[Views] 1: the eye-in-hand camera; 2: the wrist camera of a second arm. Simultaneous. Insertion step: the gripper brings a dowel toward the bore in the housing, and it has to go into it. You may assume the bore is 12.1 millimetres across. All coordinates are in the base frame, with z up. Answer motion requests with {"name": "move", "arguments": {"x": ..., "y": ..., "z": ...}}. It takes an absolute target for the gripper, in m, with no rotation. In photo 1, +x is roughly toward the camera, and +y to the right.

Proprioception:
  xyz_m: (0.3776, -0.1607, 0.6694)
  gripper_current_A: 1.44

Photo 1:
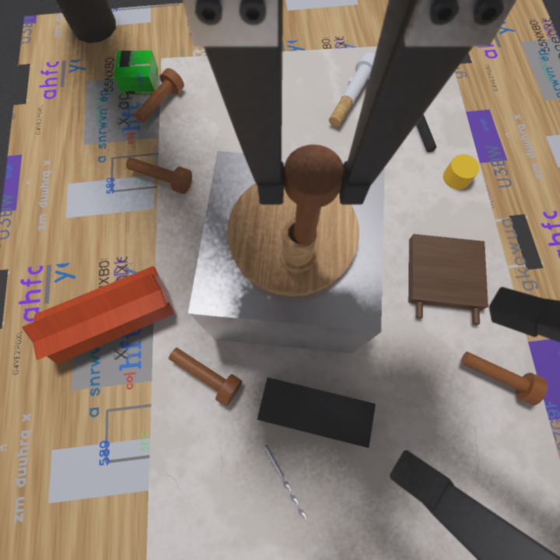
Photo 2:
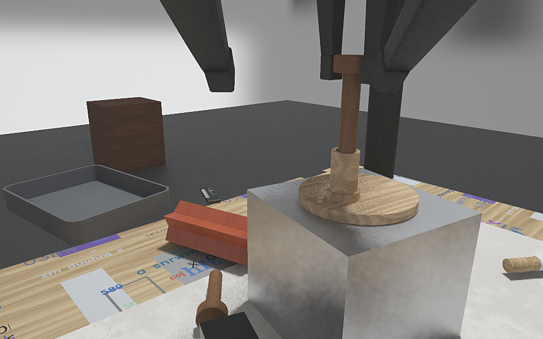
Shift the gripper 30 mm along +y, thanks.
{"name": "move", "arguments": {"x": 0.3776, "y": -0.1307, "z": 0.6694}}
